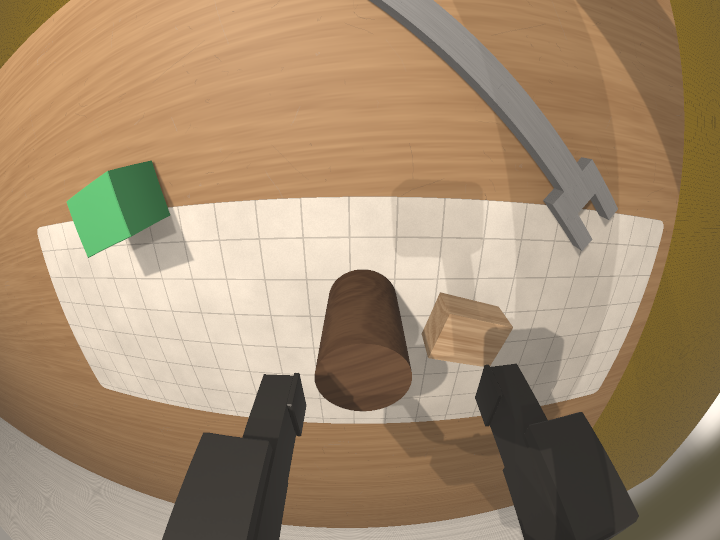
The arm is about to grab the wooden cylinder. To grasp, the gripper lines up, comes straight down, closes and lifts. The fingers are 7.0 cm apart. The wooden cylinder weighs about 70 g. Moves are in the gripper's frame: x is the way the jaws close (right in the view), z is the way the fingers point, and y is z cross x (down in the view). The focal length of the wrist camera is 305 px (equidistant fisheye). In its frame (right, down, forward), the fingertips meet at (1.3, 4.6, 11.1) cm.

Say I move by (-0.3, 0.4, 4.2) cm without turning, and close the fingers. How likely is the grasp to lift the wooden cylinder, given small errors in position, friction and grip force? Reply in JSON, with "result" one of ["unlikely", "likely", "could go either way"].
{"result": "likely"}

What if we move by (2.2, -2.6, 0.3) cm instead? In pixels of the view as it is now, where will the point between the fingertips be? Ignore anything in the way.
(456, 326)

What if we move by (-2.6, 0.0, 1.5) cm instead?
(329, 364)
